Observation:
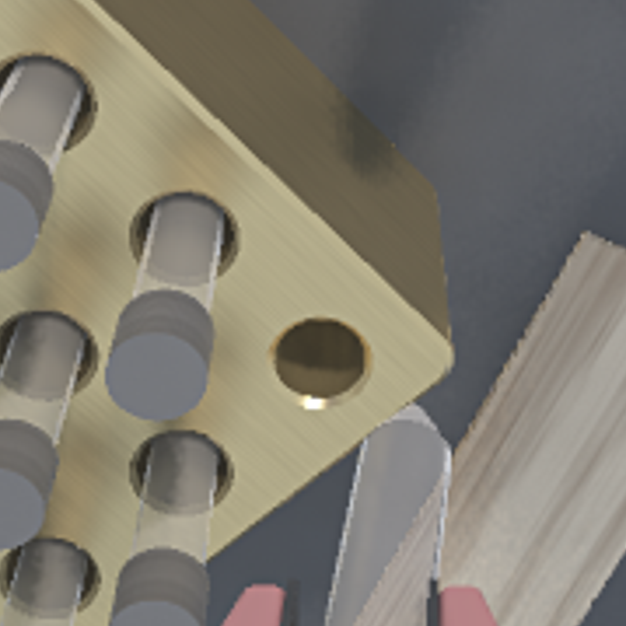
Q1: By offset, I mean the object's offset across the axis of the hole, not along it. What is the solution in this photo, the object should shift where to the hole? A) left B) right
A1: A
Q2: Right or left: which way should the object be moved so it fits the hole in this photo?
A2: left
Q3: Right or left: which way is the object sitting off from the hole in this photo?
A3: right
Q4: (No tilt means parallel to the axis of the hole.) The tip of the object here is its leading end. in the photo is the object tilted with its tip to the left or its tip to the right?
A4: right
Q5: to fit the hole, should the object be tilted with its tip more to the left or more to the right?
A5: left
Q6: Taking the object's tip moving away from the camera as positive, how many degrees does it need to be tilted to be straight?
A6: -1.7°
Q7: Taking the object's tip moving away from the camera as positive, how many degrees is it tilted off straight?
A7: 1.7°
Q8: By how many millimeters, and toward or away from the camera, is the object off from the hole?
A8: 20.3 mm toward the camera.
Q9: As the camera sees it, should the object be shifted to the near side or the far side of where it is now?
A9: the far side
